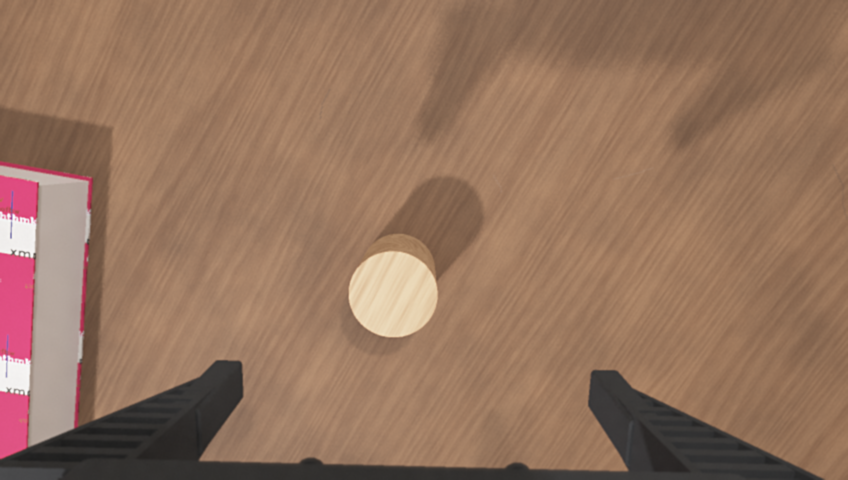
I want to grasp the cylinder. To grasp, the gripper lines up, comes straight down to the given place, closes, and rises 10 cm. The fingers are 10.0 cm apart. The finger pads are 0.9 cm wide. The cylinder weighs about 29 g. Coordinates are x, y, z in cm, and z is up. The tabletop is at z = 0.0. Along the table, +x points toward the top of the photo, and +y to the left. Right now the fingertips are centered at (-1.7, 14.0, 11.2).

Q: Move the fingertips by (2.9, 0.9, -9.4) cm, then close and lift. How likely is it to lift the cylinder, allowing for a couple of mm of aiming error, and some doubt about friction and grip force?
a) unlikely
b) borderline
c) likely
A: a

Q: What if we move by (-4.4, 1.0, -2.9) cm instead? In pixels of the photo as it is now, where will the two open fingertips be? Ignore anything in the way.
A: (252, 457) and (528, 463)

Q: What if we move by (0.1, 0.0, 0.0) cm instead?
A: (243, 377) and (588, 386)

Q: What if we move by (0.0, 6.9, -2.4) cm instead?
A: (63, 347) and (361, 355)

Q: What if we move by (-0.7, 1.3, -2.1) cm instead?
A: (227, 369) and (527, 377)

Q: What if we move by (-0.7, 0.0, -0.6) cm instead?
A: (252, 390) and (580, 399)

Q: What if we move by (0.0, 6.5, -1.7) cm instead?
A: (58, 356) and (369, 364)

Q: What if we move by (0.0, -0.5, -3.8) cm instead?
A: (294, 332) and (568, 339)
